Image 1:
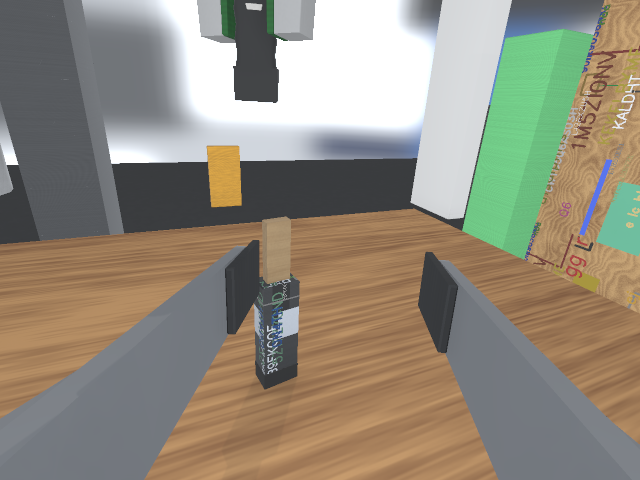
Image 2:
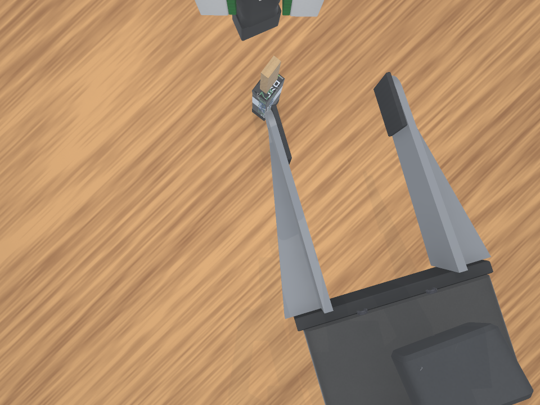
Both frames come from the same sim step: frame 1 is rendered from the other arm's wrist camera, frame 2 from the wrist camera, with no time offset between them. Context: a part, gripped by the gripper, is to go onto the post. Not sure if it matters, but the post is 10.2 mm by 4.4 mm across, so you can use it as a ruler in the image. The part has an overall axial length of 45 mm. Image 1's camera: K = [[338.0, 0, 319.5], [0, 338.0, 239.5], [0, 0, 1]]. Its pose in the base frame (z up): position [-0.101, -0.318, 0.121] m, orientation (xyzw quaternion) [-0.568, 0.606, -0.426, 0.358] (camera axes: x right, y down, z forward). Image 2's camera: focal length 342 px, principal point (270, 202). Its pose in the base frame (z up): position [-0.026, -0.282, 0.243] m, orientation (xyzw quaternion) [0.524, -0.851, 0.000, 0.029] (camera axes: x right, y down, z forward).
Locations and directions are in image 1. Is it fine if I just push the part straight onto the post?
Not yet. Tilt the part's top 3.2° further from the camera, pivoting on its bottom. Turn it 28.5° anticlockwise, as seen from its top. Shift the part 6.6 mm to the right and 4.0 mm nearer to the camera. Then guide it straight on.
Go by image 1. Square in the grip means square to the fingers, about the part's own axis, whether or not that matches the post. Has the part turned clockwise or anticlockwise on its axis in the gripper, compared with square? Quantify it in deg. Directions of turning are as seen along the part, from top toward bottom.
24.3° anticlockwise
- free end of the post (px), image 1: (276, 219)
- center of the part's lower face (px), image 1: (257, 100)
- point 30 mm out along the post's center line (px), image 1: (276, 139)
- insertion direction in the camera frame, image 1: [-0.05, 0.92, 0.38]
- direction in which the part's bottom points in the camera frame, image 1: [-0.06, 0.90, 0.43]
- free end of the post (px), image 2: (271, 66)
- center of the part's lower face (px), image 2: (255, 22)
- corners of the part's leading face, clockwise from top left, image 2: (231, 18), (268, 2), (278, 25), (241, 41)
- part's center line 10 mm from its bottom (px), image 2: (256, 8)
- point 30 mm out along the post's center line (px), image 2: (275, 38)
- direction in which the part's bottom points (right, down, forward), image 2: [-0.08, -0.08, 0.99]
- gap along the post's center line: 42.1 mm
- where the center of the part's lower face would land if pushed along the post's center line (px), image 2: (254, 66)
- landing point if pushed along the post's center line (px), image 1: (259, 216)
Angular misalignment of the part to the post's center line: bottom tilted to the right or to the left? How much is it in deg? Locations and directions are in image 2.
2.0° left
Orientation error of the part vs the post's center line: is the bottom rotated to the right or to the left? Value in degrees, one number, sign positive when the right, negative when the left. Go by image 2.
-2.0
